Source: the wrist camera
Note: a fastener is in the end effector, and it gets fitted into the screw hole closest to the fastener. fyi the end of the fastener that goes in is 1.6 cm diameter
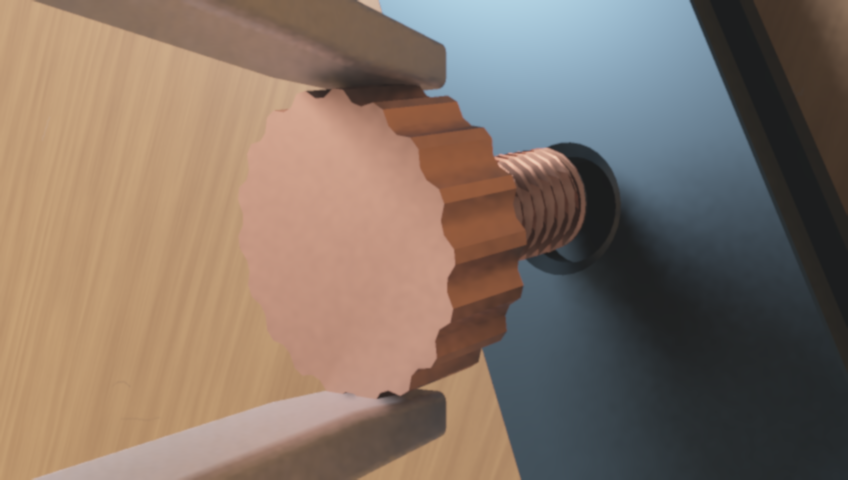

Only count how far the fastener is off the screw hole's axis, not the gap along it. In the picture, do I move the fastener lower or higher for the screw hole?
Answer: Move it lower in the picture.

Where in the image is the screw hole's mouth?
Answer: (562, 208)

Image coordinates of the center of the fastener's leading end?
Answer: (545, 199)

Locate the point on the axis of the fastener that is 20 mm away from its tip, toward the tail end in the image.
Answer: (459, 219)

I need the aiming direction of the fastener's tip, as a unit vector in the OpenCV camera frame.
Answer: [0.68, -0.17, 0.72]

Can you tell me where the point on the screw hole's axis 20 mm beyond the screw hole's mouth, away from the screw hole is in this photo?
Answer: (482, 196)

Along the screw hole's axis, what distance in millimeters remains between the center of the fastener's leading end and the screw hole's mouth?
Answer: 4.1 mm

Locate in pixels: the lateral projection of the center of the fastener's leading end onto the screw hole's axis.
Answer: (547, 206)

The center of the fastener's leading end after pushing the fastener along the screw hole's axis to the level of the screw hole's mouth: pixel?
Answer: (560, 201)
